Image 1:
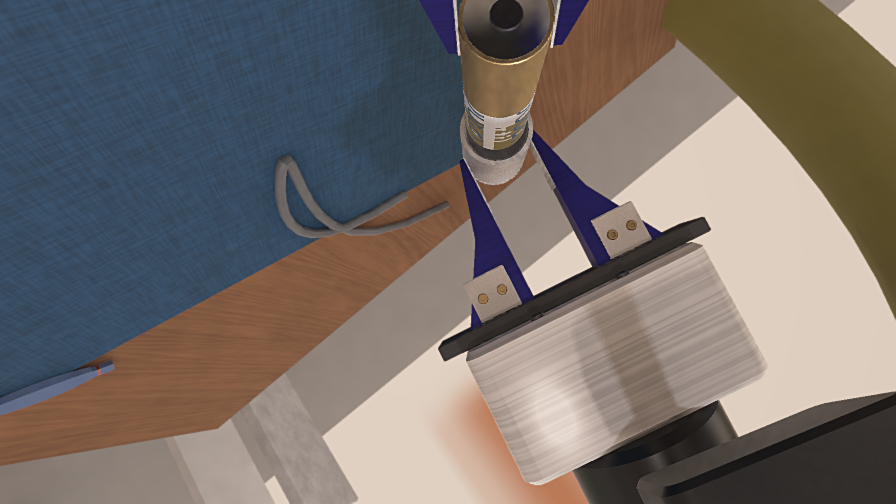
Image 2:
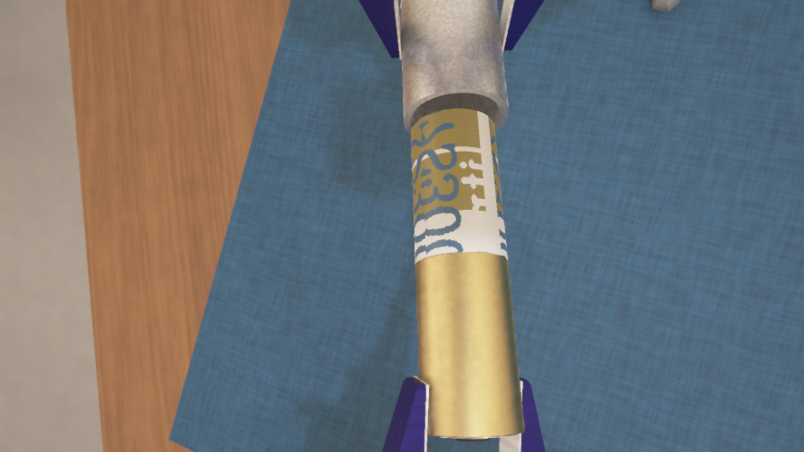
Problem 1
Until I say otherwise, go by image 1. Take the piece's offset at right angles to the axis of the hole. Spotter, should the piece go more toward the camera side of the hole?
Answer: Yes

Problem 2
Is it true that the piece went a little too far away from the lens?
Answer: Yes

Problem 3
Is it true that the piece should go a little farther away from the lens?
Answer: No
